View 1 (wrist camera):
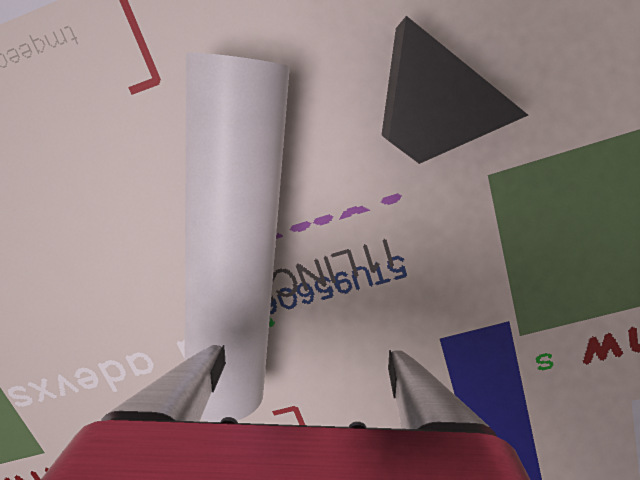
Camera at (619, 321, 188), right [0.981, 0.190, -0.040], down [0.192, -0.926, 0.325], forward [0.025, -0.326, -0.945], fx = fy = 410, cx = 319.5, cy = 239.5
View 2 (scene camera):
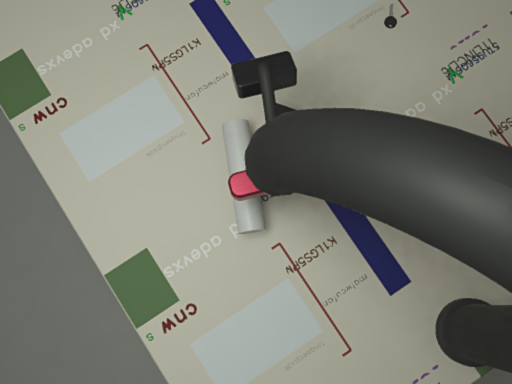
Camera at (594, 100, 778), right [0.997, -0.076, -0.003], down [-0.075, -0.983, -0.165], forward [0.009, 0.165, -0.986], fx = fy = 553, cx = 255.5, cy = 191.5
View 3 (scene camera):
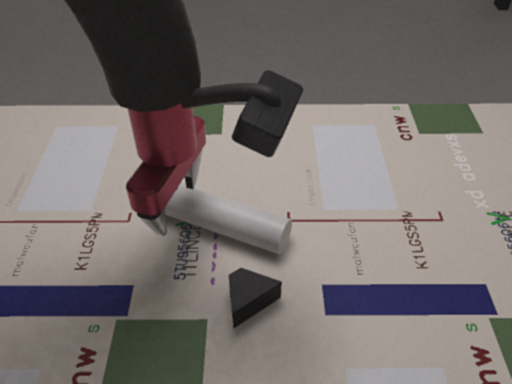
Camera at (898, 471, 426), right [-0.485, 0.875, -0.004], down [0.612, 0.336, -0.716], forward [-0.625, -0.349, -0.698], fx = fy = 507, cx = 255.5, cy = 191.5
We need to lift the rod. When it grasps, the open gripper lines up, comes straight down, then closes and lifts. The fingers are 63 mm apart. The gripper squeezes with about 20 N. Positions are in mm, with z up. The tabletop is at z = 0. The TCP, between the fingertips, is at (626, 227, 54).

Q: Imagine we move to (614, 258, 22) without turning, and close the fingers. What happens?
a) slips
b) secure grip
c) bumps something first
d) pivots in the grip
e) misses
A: c
